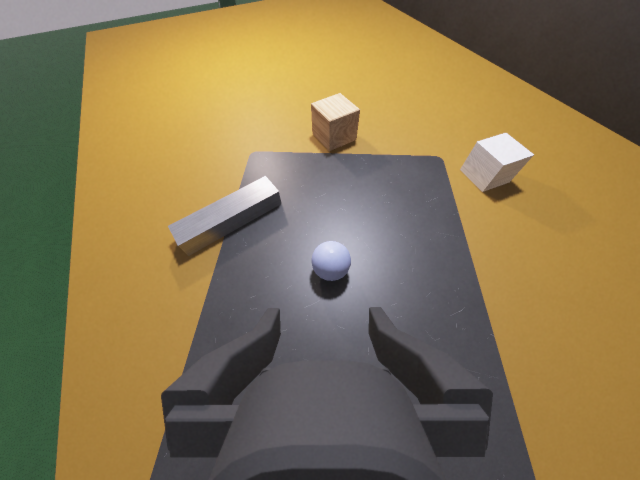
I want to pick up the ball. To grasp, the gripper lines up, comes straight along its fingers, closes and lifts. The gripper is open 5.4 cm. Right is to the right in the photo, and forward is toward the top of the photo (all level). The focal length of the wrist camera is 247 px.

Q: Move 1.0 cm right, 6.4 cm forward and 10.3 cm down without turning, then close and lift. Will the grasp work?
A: No.

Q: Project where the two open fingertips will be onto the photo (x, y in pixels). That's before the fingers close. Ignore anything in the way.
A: [308, 283] and [357, 283]

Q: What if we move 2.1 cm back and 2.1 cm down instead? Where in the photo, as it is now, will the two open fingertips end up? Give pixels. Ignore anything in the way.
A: [282, 363] and [367, 362]

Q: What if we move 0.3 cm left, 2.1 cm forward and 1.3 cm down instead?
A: [280, 295] and [358, 294]

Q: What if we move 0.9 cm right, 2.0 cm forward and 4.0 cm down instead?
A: [301, 307] and [369, 307]

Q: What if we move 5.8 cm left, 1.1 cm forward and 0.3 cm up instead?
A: [189, 302] and [275, 302]

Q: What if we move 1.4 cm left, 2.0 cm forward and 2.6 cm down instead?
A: [269, 302] and [341, 302]

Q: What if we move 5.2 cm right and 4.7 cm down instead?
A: [356, 336] and [426, 335]

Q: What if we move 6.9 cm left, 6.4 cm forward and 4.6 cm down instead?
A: [218, 262] and [277, 261]

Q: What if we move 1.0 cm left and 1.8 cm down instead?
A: [270, 328] and [350, 327]
